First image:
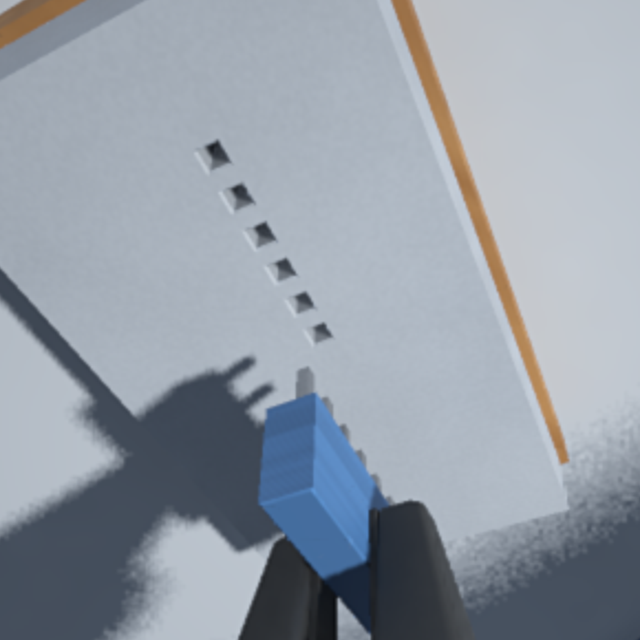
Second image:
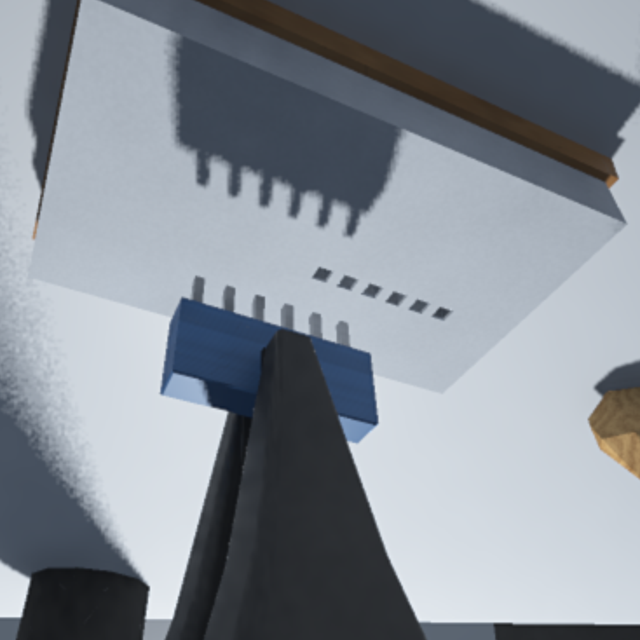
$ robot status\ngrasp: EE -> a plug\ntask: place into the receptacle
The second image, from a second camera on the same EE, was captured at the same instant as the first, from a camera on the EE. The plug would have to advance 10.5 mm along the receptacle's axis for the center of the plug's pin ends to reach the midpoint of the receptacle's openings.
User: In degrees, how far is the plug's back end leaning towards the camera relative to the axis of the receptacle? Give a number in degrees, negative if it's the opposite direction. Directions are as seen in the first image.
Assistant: 0
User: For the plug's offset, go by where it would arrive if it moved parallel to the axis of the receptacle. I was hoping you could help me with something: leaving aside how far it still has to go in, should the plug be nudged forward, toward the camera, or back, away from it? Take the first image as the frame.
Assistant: forward
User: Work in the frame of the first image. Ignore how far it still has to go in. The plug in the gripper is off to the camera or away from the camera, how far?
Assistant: Away from the camera, 20 mm.
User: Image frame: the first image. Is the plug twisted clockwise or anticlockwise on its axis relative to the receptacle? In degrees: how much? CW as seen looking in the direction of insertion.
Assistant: 0 deg
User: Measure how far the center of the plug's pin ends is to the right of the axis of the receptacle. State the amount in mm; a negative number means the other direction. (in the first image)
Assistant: 11
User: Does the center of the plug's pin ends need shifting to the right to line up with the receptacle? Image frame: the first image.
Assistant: no
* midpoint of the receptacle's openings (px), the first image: (270, 254)
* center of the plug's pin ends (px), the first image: (350, 442)
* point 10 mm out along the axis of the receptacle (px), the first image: (265, 308)
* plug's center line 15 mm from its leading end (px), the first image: (350, 535)
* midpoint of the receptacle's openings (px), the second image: (384, 294)
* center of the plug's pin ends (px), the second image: (273, 303)
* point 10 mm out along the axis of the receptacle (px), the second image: (390, 336)
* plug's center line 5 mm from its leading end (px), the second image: (272, 325)
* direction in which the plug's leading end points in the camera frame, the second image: [0.01, -0.78, 0.62]
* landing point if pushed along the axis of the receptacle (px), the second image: (272, 259)
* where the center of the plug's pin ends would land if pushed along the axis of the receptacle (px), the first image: (350, 386)
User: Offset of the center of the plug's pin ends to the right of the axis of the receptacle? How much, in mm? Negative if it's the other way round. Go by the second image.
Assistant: -19
